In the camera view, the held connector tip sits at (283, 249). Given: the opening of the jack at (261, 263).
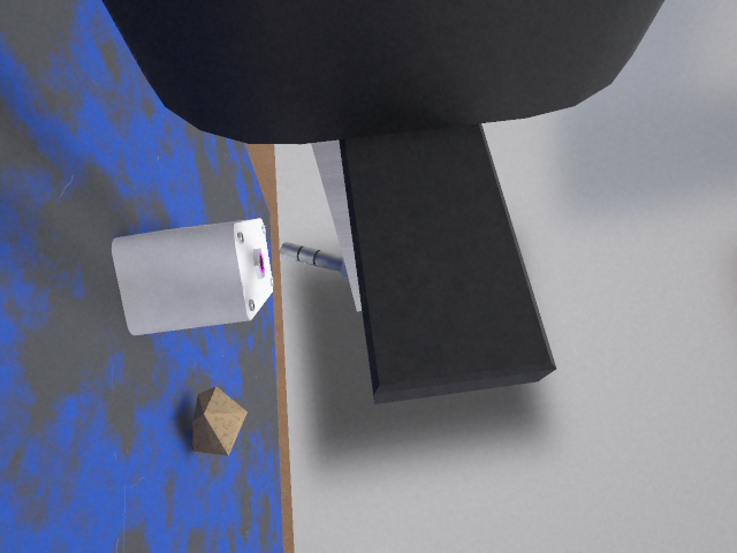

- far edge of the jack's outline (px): (262, 262)
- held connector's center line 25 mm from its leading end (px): (336, 262)
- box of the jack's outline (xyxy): [259, 255, 263, 271]
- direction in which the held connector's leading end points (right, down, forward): [-0.88, -0.23, 0.42]
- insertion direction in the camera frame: [-0.99, 0.13, -0.04]
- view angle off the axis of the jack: 80°
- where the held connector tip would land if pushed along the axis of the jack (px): (255, 252)

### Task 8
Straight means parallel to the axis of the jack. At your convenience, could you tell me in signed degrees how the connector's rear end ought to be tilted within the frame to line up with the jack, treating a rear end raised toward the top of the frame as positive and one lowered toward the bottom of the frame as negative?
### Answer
+18°

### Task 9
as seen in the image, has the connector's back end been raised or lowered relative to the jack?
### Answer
it's been lowered.

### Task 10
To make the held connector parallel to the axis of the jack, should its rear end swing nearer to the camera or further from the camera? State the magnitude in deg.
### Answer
further, 30°

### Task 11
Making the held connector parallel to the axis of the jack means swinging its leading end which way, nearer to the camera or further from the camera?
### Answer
nearer

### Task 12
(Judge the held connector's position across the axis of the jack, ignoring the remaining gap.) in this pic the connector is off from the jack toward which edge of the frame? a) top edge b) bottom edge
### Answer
a

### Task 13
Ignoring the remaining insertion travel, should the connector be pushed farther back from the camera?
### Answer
Yes.

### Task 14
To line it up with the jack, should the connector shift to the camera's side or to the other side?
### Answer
the other side
